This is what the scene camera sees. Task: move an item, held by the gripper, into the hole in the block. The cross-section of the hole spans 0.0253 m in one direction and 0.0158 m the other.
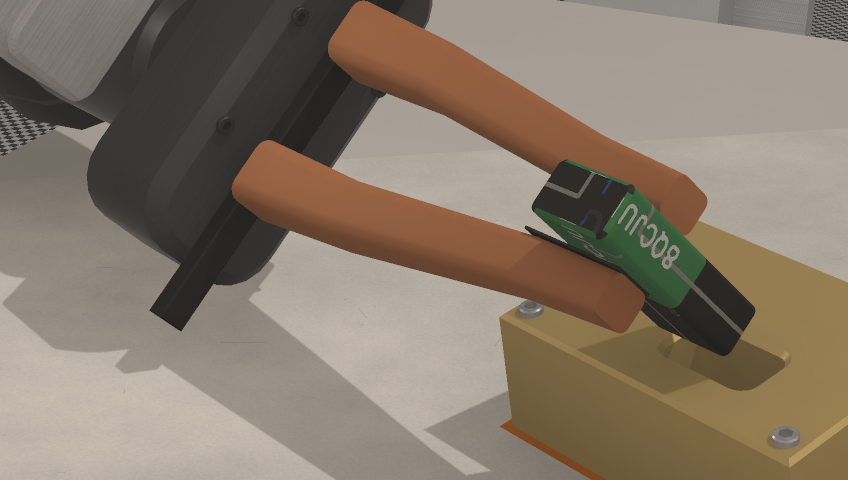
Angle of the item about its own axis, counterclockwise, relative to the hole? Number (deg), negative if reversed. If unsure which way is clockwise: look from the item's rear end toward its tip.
-1.5
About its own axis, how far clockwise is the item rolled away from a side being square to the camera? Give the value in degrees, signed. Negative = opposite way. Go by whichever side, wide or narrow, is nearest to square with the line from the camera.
-15.4
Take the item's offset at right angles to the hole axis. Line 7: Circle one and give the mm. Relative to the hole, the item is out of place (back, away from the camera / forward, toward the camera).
Back, away from the camera, 3 mm
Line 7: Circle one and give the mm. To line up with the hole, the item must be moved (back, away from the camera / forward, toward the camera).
Forward, toward the camera, 3 mm
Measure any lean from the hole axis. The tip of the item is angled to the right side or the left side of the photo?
It is angled to the right side.
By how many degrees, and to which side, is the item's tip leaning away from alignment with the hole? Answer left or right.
26.1 degrees, right
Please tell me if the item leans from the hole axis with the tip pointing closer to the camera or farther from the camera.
farther
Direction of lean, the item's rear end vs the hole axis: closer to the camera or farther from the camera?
closer
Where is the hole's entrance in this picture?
(723, 353)
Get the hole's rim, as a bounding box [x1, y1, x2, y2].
[657, 317, 791, 390]
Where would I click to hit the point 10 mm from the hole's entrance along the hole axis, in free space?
(721, 315)
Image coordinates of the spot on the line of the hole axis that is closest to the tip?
(722, 325)
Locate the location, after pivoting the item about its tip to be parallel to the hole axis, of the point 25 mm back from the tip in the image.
(701, 221)
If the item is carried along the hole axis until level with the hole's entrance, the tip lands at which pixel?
(708, 345)
